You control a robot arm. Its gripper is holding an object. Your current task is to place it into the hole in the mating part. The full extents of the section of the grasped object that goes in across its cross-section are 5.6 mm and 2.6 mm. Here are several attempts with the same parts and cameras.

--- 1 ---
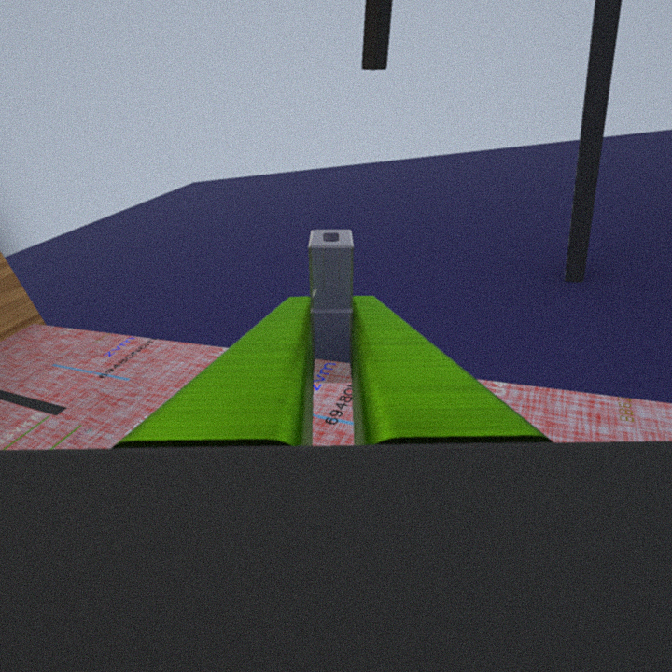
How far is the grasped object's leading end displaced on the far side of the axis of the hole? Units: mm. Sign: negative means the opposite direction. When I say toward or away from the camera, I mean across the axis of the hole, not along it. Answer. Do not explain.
+3
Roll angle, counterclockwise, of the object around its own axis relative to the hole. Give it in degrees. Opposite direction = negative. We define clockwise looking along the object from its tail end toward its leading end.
+24.8
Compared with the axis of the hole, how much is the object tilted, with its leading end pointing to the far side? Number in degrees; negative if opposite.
+0.4
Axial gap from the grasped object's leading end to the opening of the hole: 29 mm

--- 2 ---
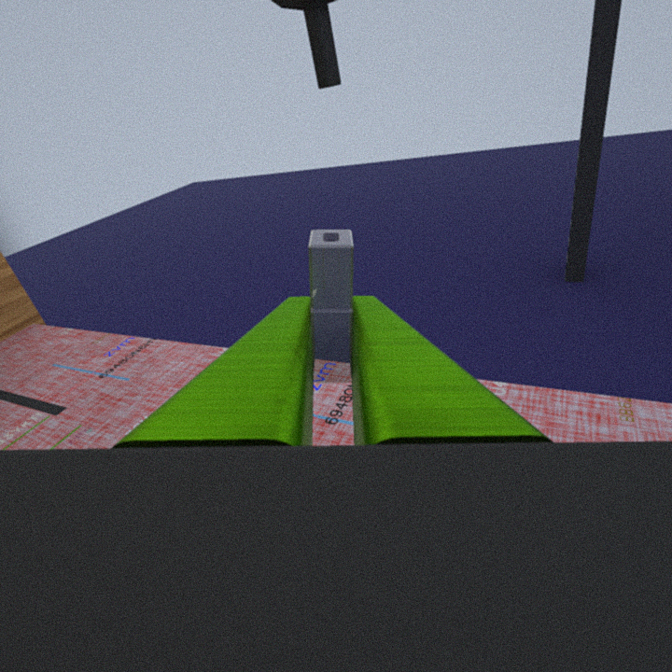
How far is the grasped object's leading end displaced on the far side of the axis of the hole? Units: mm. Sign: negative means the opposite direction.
+4
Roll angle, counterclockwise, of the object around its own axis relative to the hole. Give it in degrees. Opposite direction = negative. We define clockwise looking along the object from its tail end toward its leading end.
-25.5
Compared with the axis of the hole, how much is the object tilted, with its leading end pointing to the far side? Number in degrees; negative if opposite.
+0.1
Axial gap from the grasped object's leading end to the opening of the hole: 26 mm

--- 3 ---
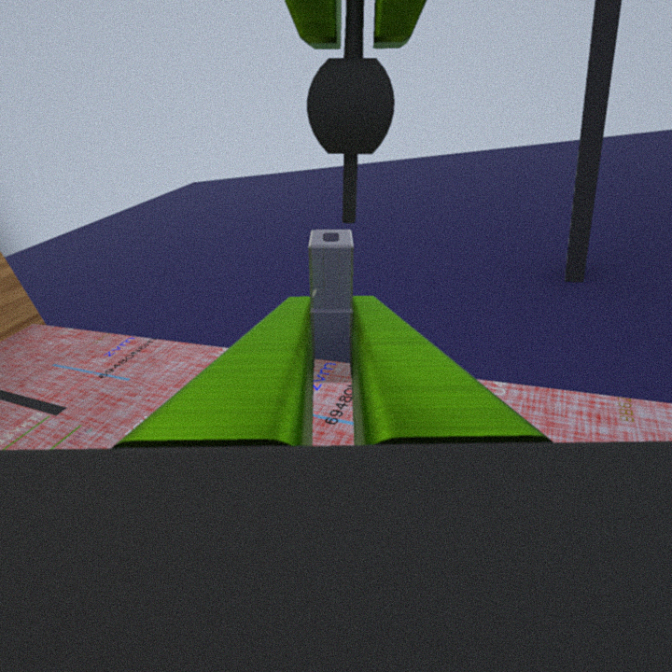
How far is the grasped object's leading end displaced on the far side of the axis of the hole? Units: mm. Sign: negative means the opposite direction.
0
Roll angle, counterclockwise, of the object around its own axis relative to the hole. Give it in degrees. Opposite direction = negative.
-4.5
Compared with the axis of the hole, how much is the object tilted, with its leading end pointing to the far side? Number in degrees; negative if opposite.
-4.6
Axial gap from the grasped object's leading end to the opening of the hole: 3 mm

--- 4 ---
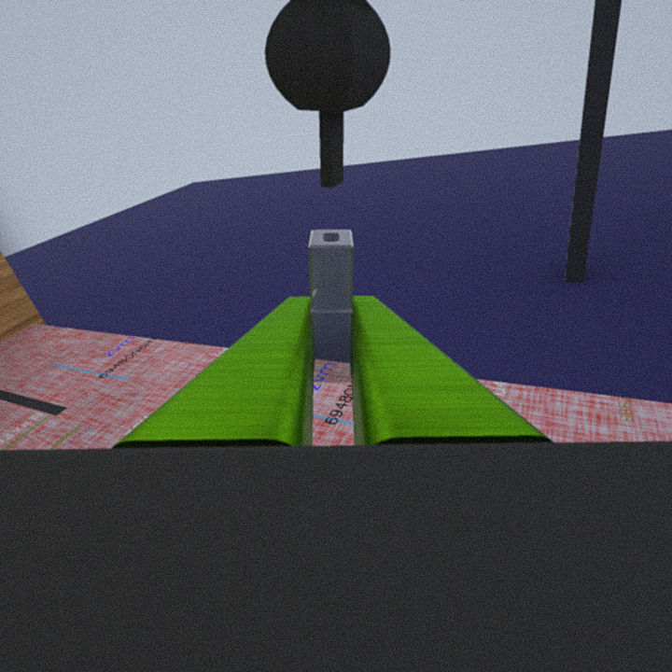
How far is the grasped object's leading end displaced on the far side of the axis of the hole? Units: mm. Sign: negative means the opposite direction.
-3
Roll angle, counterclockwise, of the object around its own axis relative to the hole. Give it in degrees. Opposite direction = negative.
-25.0
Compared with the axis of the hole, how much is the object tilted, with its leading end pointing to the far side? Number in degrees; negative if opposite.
+5.1
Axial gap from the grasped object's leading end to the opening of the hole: 11 mm

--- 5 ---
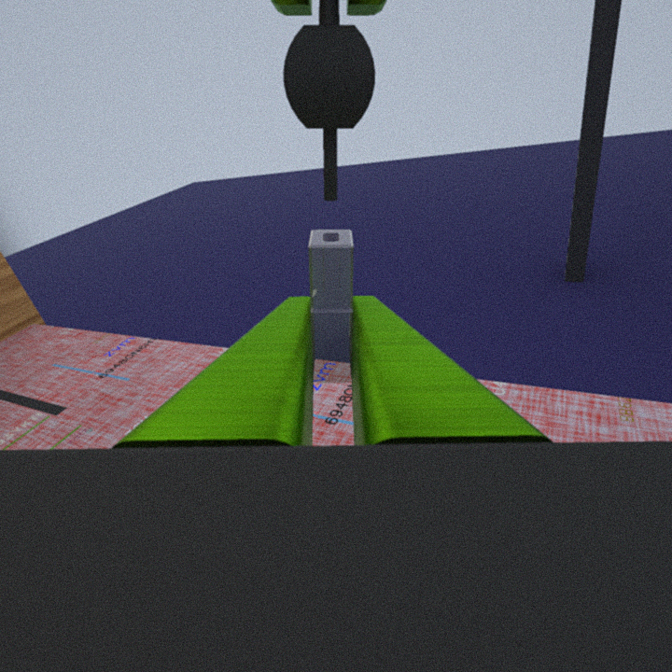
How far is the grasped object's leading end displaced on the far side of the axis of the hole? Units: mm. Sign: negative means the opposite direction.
0
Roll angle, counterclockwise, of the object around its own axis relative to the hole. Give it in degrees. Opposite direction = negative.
0.0
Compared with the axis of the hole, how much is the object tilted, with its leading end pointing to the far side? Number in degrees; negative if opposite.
0.0
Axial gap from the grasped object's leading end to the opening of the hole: 8 mm

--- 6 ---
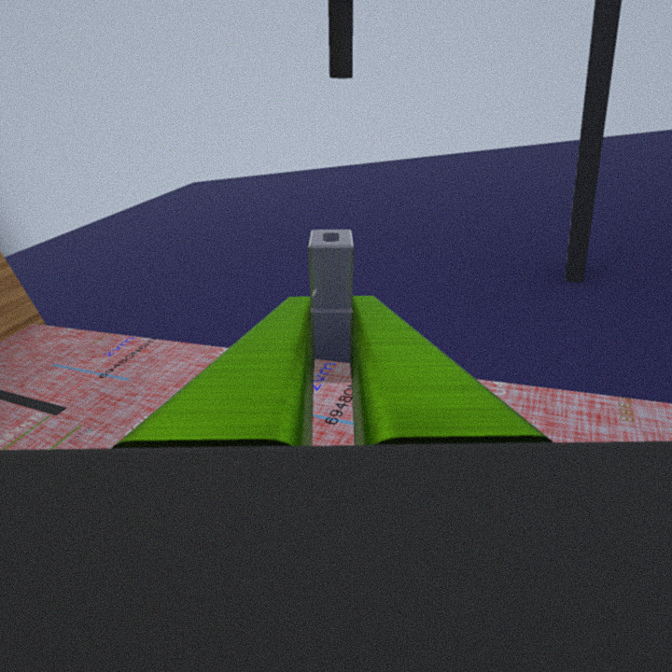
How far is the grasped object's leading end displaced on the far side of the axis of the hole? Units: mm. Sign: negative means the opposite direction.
+2
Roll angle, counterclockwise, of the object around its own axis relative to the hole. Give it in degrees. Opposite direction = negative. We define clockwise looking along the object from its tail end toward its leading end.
-24.1
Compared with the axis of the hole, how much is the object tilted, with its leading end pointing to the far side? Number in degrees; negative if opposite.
+0.2
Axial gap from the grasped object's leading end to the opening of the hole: 28 mm

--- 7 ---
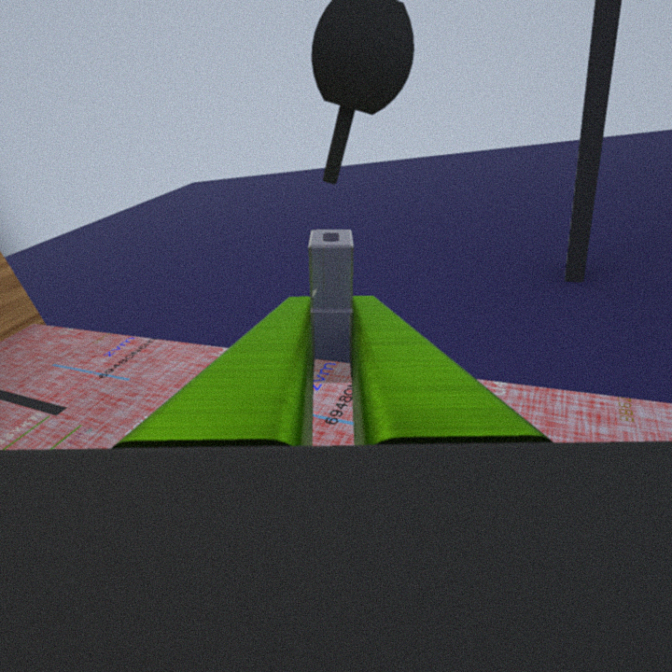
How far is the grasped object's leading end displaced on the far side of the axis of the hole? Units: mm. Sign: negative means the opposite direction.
-4
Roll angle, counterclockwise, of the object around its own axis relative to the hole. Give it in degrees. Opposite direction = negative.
-0.2
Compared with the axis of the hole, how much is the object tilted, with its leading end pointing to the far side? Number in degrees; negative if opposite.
+6.2
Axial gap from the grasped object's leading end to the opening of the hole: 12 mm

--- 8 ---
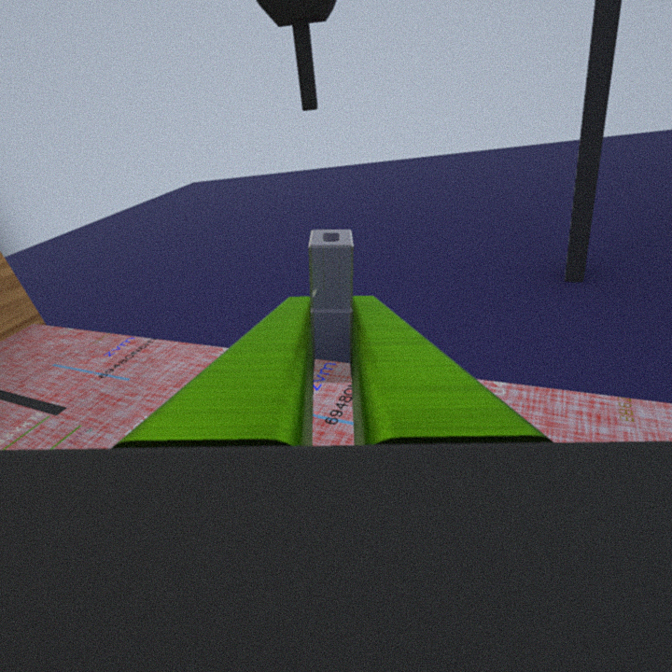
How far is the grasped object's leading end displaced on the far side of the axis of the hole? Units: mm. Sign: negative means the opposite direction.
-2
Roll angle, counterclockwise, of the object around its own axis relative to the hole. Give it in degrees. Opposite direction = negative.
+0.2
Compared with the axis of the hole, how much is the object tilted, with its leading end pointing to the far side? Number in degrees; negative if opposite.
+1.2
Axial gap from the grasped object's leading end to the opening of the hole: 23 mm
